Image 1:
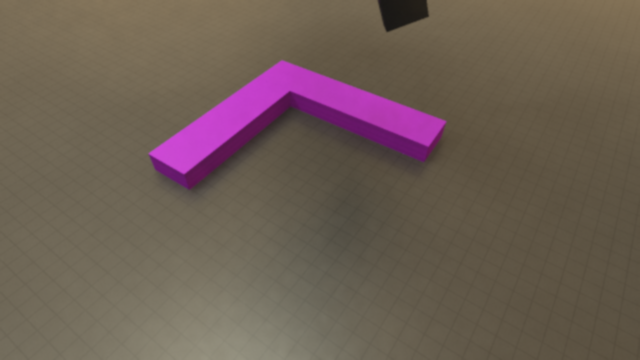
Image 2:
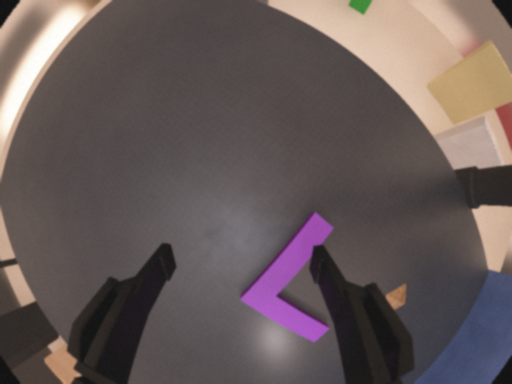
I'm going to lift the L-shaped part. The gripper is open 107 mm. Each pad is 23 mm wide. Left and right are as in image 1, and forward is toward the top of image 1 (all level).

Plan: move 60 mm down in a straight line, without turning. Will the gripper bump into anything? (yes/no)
yes
